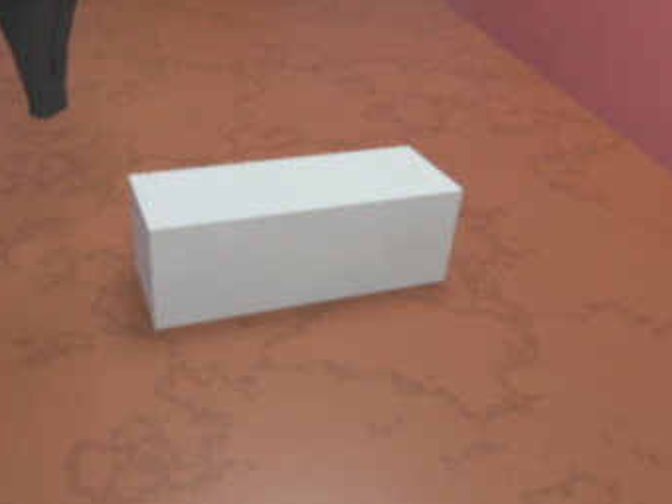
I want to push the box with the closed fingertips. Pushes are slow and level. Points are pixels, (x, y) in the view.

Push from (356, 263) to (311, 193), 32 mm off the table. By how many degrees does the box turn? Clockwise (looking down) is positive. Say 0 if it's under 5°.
-42
